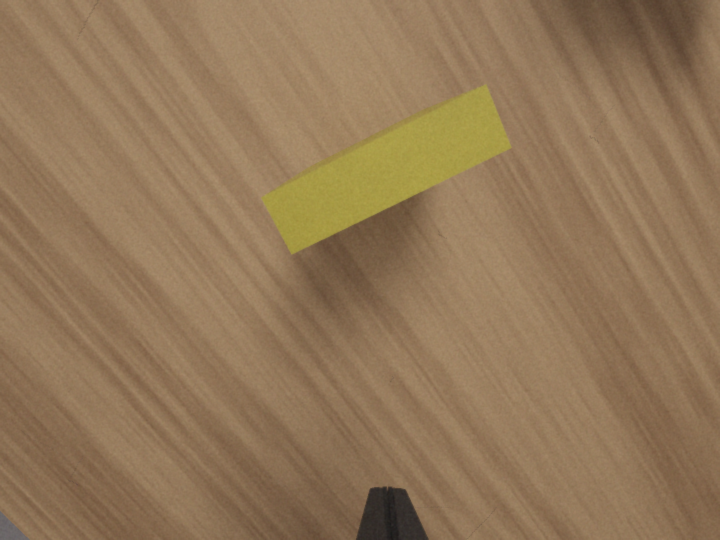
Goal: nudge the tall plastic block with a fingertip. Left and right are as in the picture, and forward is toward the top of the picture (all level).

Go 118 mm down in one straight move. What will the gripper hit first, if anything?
Nothing
